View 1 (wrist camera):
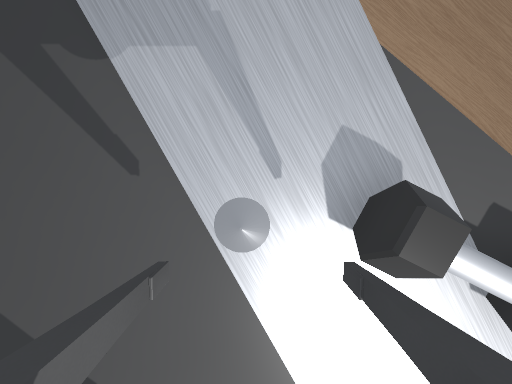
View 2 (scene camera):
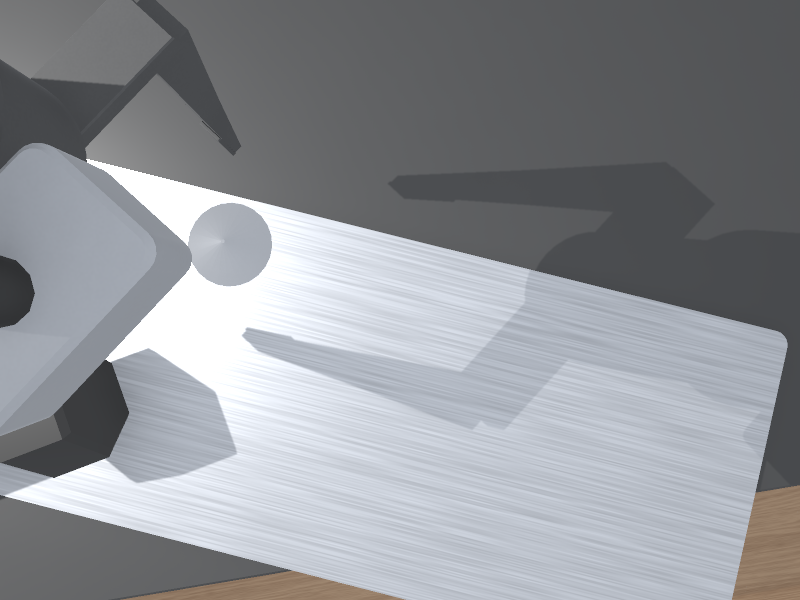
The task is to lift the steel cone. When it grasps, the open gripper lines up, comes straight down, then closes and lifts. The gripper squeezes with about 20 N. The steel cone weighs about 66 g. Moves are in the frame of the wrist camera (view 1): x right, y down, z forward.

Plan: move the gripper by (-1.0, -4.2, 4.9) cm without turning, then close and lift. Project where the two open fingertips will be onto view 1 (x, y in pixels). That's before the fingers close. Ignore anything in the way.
(182, 197) and (306, 197)

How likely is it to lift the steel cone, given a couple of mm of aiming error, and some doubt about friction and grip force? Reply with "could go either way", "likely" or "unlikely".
unlikely

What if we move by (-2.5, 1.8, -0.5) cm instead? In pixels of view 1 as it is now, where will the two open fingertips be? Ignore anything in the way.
(121, 305) and (302, 305)

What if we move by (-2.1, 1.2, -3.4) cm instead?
(85, 329) and (327, 329)

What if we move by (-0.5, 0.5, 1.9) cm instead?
(173, 268) and (324, 268)

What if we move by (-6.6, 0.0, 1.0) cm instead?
(74, 264) and (234, 264)
